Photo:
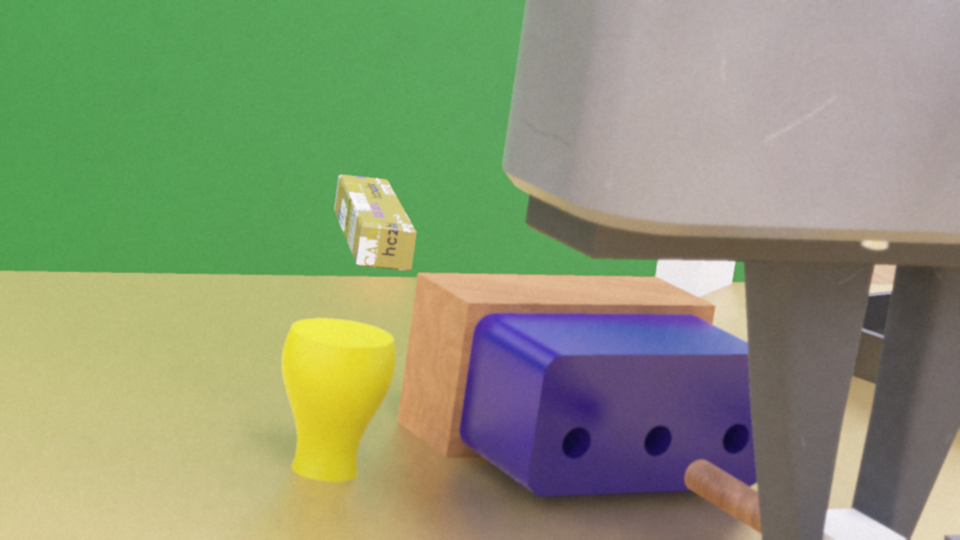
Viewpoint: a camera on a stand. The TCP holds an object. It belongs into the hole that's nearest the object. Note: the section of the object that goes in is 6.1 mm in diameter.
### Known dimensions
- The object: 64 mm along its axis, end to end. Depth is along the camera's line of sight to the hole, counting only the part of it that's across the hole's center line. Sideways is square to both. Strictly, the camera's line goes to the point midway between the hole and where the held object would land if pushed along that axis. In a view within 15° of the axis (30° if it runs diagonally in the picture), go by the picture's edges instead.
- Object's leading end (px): (698, 475)
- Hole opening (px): (657, 440)
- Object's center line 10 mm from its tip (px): (728, 493)
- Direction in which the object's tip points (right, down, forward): [-0.47, -0.26, 0.85]
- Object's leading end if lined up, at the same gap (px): (713, 474)
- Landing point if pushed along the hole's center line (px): (643, 441)
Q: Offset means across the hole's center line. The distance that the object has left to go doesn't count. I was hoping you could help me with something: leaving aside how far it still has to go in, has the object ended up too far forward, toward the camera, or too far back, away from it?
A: forward
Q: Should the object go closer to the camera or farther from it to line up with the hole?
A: Farther
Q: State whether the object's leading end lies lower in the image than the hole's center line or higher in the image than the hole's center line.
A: Lower
